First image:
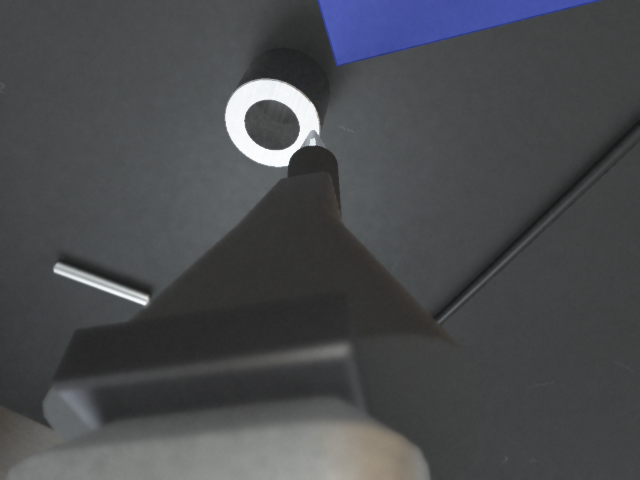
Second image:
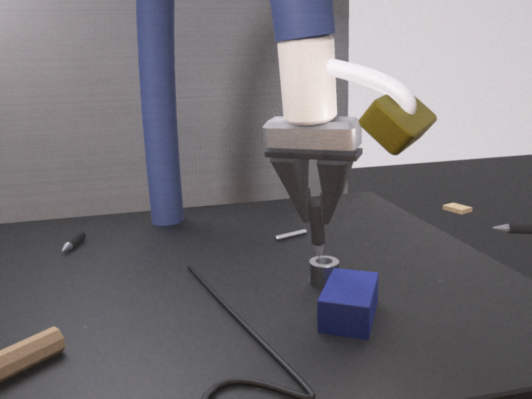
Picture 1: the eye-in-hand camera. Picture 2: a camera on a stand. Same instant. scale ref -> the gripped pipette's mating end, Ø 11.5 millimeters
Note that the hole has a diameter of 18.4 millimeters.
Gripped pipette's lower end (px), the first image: (313, 133)
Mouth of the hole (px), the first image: (271, 125)
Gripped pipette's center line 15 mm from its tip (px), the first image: (313, 158)
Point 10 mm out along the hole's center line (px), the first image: (265, 141)
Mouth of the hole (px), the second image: (324, 260)
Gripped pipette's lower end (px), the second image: (319, 259)
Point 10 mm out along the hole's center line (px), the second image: (324, 252)
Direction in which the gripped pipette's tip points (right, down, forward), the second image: [0.10, 0.92, 0.39]
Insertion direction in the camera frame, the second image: [0.04, 0.97, 0.25]
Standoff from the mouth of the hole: 7.8 mm
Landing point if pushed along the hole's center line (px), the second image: (319, 266)
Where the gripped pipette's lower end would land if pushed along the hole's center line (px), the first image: (316, 120)
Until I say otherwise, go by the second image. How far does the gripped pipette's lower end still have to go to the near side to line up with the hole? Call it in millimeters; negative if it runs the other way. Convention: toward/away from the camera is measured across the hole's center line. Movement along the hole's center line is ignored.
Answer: -14.1
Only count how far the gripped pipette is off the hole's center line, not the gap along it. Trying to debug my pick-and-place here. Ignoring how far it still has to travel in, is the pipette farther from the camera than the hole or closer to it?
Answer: Closer
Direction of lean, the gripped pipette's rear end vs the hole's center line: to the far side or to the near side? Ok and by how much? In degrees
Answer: 8° to the near side
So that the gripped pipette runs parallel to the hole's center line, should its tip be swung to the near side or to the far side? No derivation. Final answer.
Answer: Near side
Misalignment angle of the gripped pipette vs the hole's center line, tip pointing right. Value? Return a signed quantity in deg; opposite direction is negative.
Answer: 3
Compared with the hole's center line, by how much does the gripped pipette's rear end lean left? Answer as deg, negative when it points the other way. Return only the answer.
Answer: 3
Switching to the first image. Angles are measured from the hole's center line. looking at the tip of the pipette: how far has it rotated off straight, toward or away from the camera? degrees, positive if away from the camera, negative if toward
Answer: +5°
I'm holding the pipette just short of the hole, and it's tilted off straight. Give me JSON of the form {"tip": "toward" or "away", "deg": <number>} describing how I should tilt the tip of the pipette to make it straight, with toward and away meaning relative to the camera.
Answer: {"tip": "toward", "deg": 5}
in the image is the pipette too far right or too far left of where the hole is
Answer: too far right
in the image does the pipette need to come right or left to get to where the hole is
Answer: left
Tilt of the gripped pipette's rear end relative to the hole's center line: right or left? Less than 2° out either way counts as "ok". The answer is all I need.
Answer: Right
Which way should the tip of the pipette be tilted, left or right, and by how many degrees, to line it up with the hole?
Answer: Right, 7 degrees
